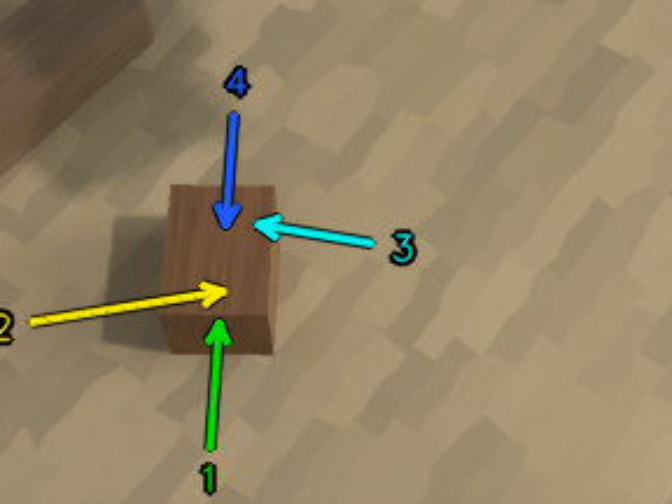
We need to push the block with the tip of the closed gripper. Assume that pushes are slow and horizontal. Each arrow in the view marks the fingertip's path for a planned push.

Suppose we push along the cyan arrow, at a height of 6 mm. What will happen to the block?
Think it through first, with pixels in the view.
The push goes from [370, 243] to [258, 224].
In the view, it goes mostly left.
The center of mass is at [222, 270]. Projected to the push's height, it's at [225, 281].
The push's line passes above the center of mass.
Pushing left, above the center of mass, turns it counterclockwise.
Answer: It slides, and turns counterclockwise by about 30° (seen from above).
